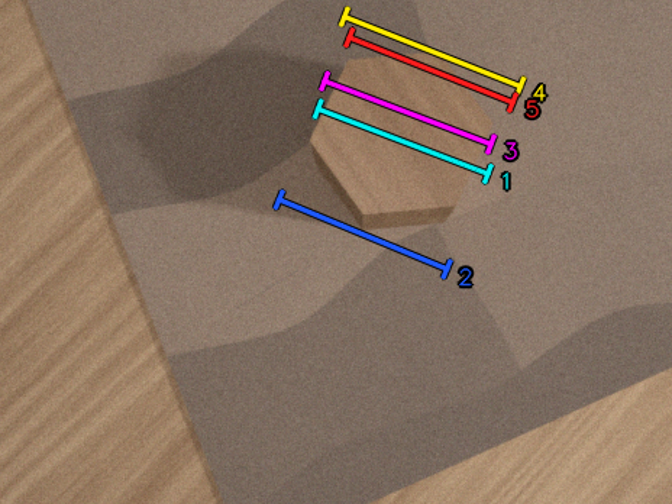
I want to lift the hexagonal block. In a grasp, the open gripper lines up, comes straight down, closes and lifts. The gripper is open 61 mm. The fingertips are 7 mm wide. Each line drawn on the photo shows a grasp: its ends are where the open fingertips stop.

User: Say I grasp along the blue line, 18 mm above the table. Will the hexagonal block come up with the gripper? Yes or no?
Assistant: No
